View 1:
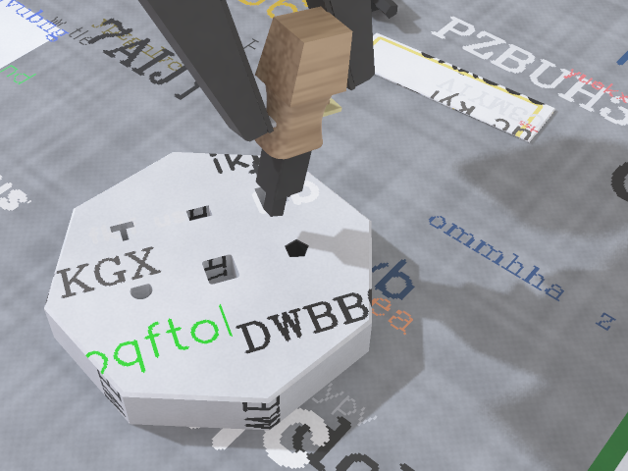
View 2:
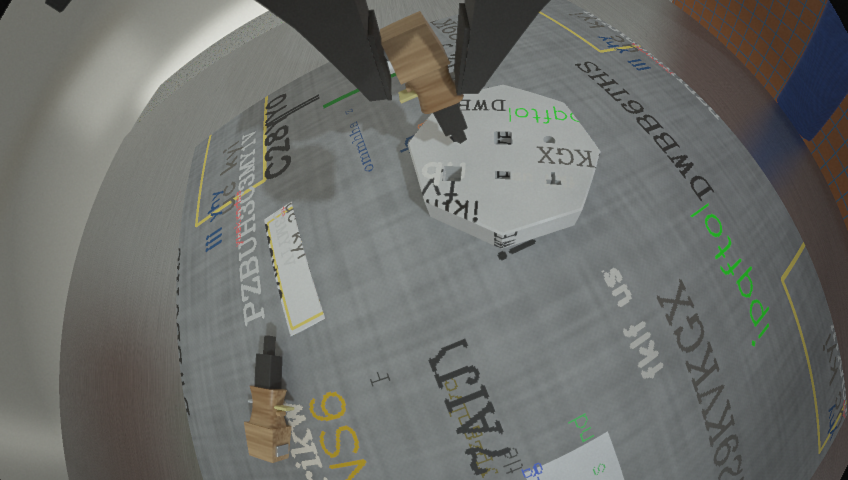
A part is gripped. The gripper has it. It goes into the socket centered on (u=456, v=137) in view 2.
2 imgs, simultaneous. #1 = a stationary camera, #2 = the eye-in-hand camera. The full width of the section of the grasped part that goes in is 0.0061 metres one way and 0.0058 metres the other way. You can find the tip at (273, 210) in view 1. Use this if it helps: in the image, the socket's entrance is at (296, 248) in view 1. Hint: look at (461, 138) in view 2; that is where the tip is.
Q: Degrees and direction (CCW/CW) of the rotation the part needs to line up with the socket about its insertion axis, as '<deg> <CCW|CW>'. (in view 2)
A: 16.9 CW

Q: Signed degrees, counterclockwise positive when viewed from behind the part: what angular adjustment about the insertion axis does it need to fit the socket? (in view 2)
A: -16.9

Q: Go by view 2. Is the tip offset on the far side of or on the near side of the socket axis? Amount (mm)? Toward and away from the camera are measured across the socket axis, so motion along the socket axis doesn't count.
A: near side, 9.5 mm

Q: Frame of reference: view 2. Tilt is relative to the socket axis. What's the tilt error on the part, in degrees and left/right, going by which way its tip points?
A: 11.4° right

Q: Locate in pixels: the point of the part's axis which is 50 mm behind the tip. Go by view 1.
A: (305, 60)

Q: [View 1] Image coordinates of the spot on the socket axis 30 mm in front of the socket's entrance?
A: (297, 174)

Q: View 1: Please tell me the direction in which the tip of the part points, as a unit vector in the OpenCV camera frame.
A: [-0.19, 0.72, 0.67]

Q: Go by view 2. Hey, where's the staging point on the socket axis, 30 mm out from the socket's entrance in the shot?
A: (447, 89)

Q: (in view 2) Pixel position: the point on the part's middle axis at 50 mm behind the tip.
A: (414, 49)

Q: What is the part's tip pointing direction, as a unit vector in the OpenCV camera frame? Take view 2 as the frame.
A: [0.40, 0.34, 0.85]

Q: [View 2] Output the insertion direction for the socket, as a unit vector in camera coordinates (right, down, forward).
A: [0.21, 0.38, 0.90]

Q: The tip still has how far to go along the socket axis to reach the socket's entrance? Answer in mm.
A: 8.3 mm

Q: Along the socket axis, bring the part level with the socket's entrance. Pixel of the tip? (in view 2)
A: (462, 150)

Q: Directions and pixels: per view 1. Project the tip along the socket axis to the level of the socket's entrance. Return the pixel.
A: (274, 229)

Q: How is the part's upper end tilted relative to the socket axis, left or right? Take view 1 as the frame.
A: right
